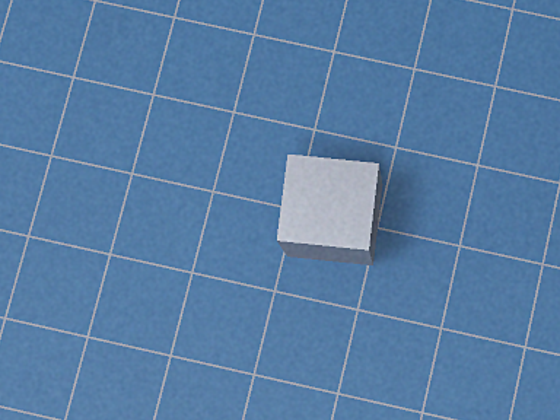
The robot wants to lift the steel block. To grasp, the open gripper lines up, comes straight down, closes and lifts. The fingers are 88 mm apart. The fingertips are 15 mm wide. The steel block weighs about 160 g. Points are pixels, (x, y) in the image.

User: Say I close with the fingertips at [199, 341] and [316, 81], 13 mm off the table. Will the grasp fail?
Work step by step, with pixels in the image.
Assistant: Way in: clear.
The fingers overlap it by 16 mm from their tips.
They meet a corner or a slope.
That's too steep for friction to hold.
Answer: Yes
